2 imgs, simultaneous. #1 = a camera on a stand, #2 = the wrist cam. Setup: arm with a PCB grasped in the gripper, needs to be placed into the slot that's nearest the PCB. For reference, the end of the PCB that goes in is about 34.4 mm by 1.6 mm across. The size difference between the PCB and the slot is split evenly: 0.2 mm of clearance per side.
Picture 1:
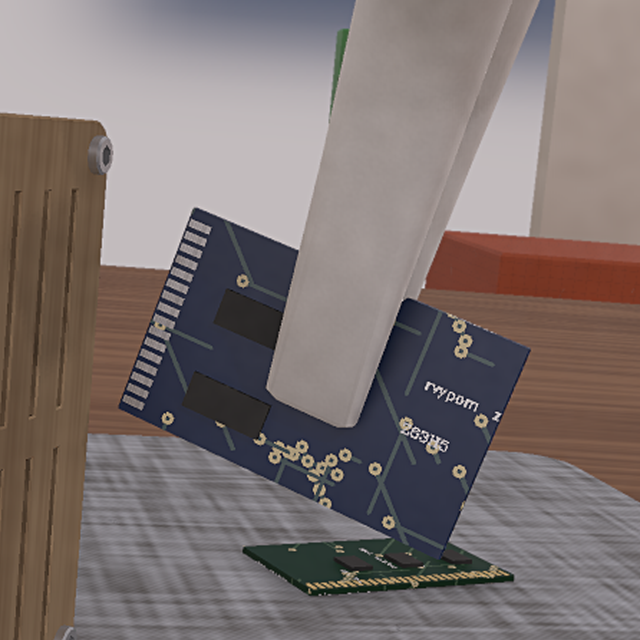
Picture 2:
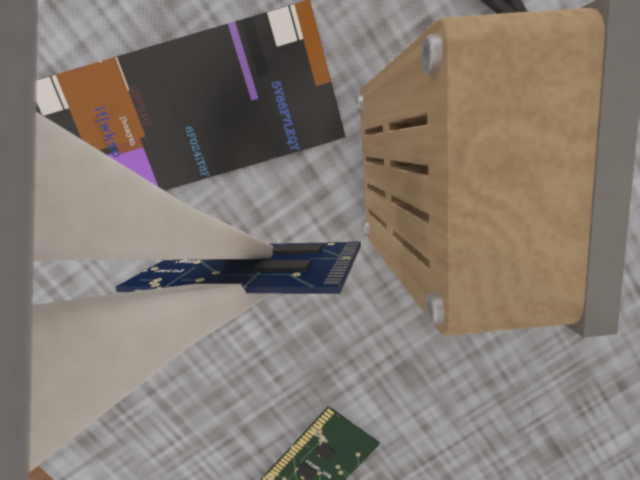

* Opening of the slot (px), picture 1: (67, 300)
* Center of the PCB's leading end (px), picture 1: (156, 308)
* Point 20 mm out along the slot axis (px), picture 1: (184, 315)
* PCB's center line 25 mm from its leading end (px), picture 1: (298, 372)
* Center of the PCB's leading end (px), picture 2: (352, 263)
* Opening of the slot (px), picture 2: (407, 246)
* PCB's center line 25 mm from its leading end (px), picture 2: (258, 264)
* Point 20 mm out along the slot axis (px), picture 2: (327, 253)
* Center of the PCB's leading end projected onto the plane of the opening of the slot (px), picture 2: (407, 258)
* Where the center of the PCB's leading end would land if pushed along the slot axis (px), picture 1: (75, 298)
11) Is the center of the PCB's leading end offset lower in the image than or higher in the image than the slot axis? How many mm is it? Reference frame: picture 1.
0 mm
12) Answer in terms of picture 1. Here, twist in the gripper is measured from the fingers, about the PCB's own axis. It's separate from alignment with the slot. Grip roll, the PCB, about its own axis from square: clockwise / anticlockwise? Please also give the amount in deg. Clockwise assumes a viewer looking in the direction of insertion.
Clockwise, 18 degrees
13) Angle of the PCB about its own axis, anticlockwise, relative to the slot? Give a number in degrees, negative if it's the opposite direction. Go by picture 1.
-2
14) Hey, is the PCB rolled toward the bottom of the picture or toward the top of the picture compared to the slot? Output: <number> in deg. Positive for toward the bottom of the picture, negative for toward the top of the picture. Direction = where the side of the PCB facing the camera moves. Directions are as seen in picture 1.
-2
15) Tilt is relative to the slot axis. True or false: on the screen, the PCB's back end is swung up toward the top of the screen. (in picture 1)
False
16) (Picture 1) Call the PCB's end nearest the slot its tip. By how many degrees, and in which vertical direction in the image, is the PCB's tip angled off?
16° up
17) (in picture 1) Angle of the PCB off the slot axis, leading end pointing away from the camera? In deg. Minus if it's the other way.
-3
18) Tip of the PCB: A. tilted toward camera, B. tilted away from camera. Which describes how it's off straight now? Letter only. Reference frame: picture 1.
A
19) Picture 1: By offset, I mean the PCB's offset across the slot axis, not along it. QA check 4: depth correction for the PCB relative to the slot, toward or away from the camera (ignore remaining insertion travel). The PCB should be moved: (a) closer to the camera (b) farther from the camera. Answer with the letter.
a
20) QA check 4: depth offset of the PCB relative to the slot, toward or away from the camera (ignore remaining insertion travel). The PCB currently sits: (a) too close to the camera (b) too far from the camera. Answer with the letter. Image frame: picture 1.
b
